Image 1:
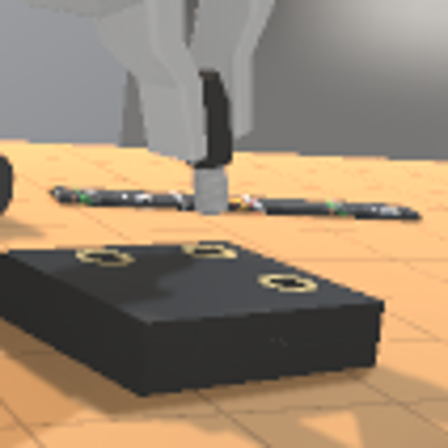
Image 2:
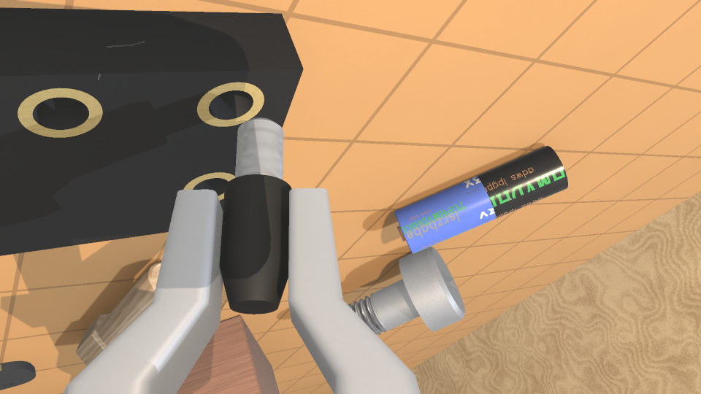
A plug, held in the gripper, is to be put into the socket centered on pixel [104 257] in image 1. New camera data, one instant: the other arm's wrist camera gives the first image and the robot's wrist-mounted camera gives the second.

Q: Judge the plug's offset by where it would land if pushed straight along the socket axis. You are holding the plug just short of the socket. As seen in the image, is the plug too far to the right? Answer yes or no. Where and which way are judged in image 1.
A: Yes
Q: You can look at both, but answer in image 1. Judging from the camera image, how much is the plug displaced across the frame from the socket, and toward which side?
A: 25.0 mm toward the right
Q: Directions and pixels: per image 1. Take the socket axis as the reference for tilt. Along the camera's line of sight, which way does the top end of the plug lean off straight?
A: Toward the camera
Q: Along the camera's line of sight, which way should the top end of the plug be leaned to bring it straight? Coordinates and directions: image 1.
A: Away from the camera
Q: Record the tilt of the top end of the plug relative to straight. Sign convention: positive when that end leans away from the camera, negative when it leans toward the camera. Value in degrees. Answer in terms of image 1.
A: -14°
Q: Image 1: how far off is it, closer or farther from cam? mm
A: farther, 23.5 mm
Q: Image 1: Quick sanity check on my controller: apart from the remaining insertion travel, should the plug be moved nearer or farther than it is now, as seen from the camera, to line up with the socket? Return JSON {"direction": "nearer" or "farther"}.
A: {"direction": "nearer"}
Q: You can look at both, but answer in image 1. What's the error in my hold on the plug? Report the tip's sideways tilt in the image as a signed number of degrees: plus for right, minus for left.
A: 10°
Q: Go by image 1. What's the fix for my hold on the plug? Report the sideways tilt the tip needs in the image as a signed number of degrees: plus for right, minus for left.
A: -10°
